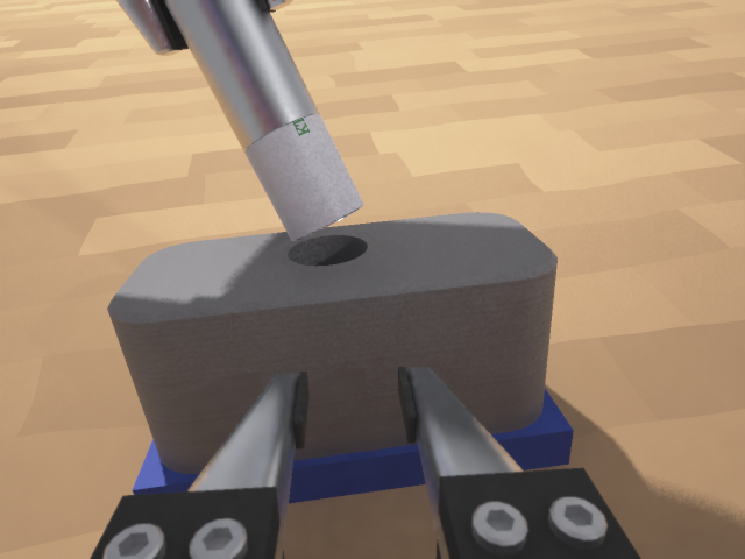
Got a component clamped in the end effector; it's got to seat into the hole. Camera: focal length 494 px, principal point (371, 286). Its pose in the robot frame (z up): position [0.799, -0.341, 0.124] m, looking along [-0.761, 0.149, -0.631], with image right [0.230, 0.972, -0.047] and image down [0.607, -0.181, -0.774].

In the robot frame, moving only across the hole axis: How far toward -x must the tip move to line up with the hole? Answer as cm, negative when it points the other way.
0.17
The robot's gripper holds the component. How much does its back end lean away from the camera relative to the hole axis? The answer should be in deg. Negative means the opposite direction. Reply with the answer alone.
16
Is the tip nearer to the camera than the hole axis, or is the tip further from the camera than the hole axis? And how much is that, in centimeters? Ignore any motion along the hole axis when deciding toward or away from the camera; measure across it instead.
0.17 cm nearer
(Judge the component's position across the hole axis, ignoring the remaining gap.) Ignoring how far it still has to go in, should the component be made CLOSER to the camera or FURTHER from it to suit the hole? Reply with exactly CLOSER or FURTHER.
FURTHER
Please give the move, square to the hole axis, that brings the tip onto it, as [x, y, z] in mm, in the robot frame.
[-1.7, -0.7, -0.4]
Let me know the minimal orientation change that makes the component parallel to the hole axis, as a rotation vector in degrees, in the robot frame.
[-19, 17, -5]
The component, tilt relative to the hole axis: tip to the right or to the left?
right
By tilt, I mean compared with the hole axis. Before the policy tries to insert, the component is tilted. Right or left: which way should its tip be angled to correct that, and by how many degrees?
Left, 21 degrees
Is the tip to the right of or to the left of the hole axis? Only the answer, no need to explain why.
right
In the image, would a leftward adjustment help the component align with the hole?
Yes
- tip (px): (328, 223)
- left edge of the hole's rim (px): (287, 253)
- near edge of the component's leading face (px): (325, 228)
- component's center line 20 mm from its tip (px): (286, 141)
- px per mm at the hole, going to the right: 4.3
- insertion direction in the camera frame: [0.07, 0.89, 0.44]
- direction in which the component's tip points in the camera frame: [0.44, 0.87, 0.20]
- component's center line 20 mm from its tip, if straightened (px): (317, 132)
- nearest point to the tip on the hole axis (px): (324, 221)
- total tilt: 26°
